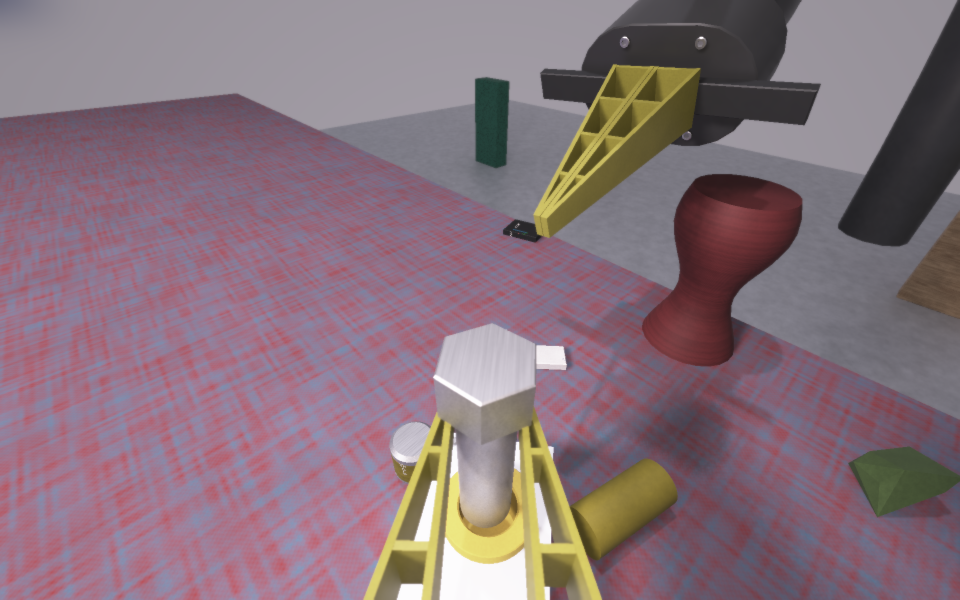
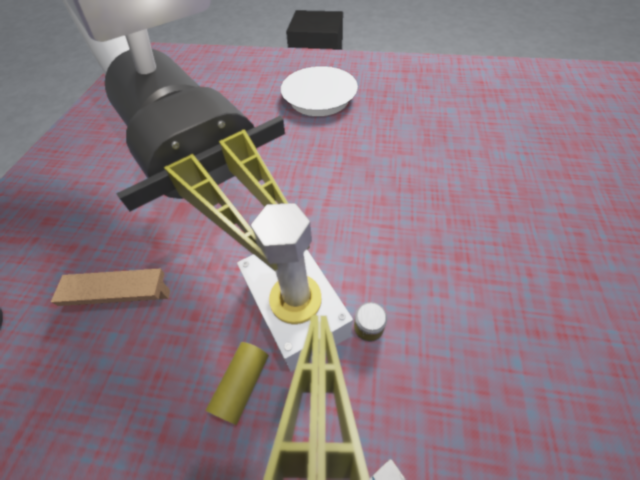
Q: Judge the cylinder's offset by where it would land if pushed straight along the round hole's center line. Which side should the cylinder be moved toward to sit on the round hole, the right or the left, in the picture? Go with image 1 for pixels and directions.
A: right
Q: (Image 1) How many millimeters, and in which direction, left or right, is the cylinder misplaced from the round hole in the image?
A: 1.2 mm, left
